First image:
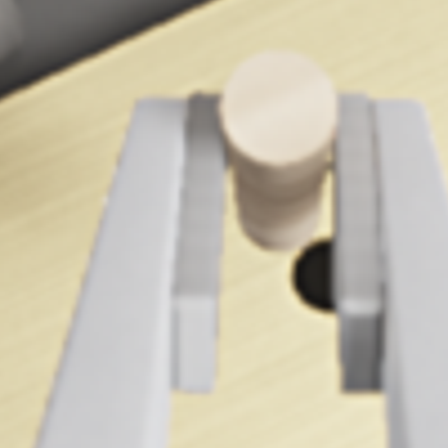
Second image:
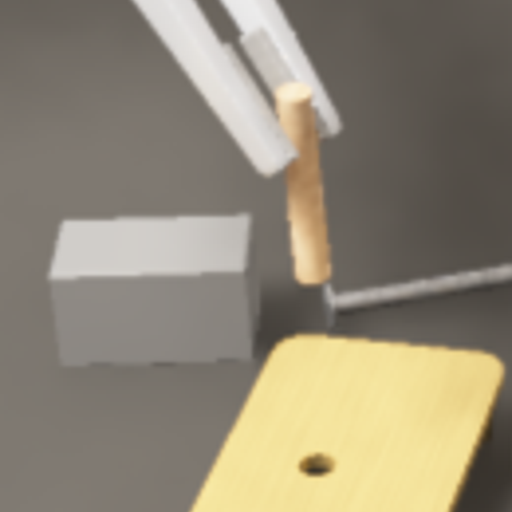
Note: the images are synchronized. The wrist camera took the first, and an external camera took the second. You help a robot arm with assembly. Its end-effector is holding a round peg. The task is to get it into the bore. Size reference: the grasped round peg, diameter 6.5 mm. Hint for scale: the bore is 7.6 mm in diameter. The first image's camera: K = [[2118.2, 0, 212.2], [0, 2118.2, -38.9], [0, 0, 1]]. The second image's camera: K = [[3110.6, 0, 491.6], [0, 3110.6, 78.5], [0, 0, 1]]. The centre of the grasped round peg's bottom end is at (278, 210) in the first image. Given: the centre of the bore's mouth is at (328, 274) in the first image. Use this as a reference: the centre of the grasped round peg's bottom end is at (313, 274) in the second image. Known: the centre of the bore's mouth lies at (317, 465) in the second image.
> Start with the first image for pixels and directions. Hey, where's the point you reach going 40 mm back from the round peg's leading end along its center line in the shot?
(279, 107)
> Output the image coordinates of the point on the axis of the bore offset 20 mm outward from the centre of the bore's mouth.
(329, 245)
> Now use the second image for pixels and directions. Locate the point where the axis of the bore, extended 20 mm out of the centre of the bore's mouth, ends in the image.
(310, 381)
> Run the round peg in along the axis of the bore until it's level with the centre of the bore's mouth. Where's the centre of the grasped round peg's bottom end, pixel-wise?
(328, 454)
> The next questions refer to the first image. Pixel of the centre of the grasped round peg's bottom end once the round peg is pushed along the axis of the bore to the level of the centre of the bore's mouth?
(286, 279)
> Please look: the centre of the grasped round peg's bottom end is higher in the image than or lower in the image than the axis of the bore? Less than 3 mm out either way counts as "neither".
neither
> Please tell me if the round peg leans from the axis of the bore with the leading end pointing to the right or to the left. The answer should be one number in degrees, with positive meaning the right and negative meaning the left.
-1
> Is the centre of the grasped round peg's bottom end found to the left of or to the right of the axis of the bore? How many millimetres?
Left, 4.0 mm
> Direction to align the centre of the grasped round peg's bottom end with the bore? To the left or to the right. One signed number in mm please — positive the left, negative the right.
-4.0
